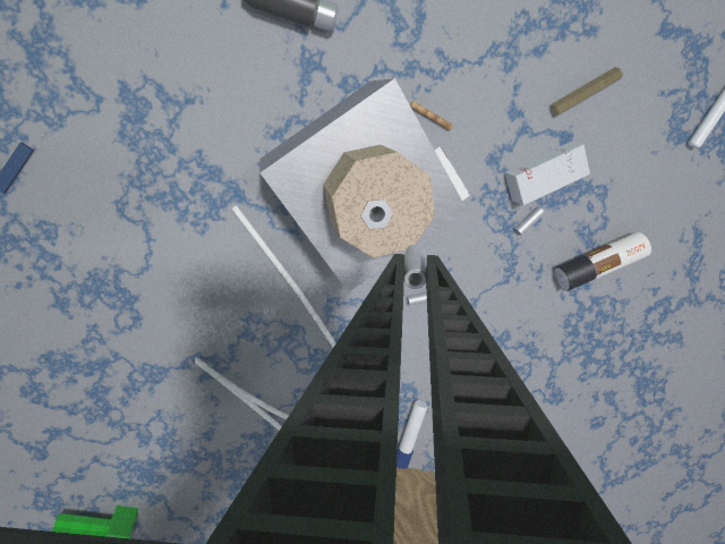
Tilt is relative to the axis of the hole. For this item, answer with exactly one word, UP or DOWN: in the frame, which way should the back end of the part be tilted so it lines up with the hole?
UP

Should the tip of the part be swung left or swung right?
It should be swung left.

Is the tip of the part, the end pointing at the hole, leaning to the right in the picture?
Yes

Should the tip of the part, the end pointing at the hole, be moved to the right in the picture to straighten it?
No
